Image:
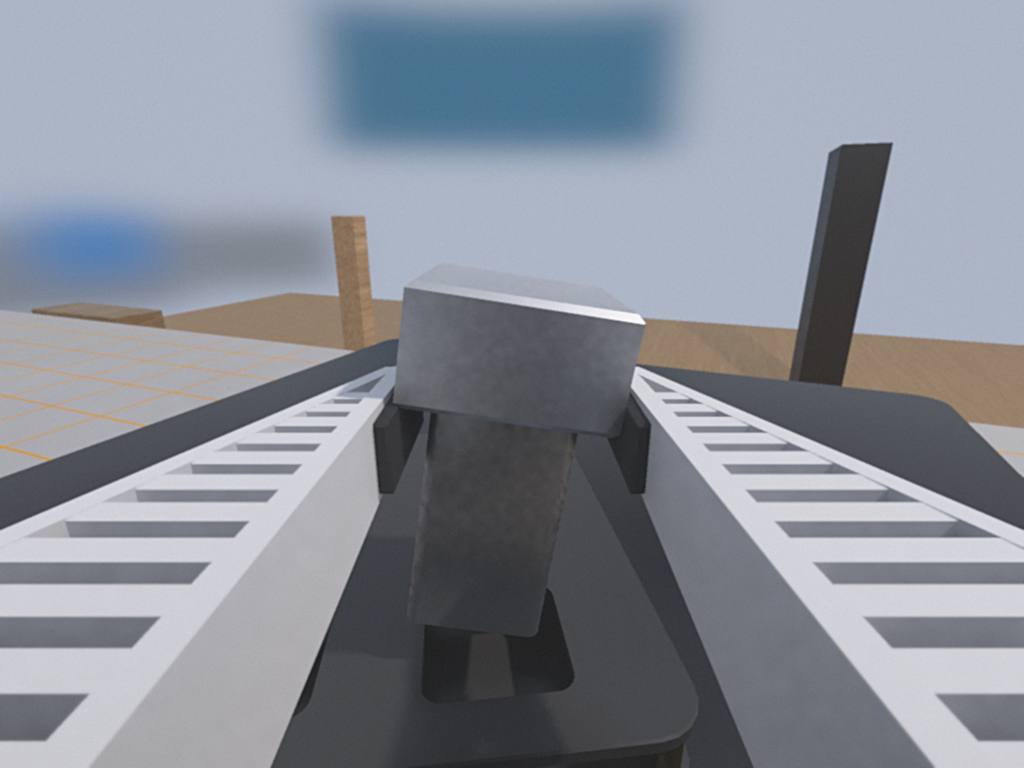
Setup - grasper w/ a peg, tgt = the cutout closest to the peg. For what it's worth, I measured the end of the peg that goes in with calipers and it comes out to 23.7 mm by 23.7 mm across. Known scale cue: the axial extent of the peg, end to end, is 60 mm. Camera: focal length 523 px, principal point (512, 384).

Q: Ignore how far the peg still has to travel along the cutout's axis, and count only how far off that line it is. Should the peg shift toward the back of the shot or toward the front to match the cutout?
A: Toward the front
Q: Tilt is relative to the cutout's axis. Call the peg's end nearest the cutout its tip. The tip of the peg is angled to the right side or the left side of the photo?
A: It is angled to the left side.
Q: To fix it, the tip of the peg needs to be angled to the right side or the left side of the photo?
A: It needs to be angled to the right side.
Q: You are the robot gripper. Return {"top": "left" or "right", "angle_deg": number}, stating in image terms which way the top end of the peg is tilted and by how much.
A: {"top": "right", "angle_deg": 9}
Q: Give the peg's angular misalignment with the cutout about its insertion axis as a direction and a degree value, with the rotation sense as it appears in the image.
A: clockwise 7 deg
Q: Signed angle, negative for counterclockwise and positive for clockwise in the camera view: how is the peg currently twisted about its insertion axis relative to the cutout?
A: 7°
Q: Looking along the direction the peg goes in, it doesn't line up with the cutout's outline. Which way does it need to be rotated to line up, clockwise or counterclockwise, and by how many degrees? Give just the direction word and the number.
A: counterclockwise 7
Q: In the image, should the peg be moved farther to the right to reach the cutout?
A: Yes
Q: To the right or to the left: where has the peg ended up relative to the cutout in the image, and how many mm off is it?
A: To the left, 3 mm
